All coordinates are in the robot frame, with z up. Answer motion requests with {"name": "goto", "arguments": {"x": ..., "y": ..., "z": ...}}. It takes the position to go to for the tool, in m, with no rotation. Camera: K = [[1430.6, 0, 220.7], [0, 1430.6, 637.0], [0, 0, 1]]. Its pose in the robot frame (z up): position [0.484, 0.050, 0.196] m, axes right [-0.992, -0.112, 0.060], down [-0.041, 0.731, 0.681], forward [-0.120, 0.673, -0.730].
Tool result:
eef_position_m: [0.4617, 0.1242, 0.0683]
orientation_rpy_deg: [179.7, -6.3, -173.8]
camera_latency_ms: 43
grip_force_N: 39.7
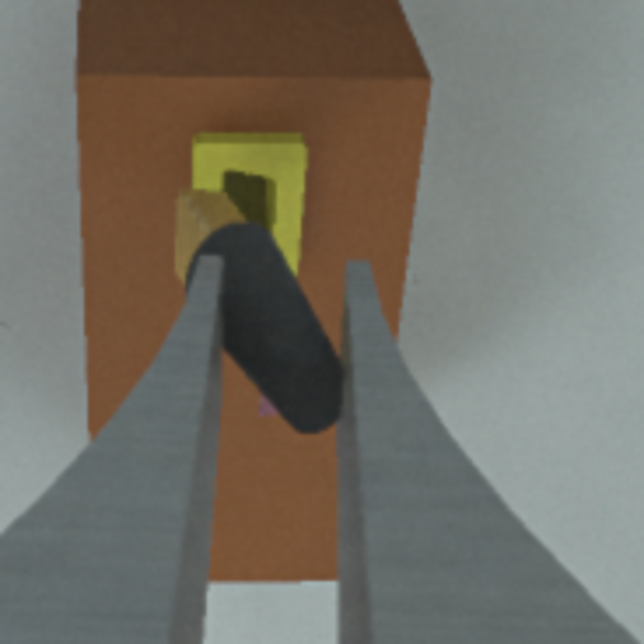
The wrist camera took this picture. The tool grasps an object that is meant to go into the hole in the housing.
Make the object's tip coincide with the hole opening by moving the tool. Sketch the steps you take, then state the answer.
Now at [0.4617, 0.1242, 0.0683]
Move by [-0.0063, 0.0023, -0.0089]
x: 0.4617 - 0.0063 = 0.4554
y: 0.1242 + 0.0023 = 0.1265
z: 0.0683 - 0.0089 = 0.0594
Answer: {"name": "goto", "arguments": {"x": 0.4554, "y": 0.1265, "z": 0.0594}}
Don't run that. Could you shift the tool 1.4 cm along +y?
{"name": "goto", "arguments": {"x": 0.4617, "y": 0.1382, "z": 0.0683}}
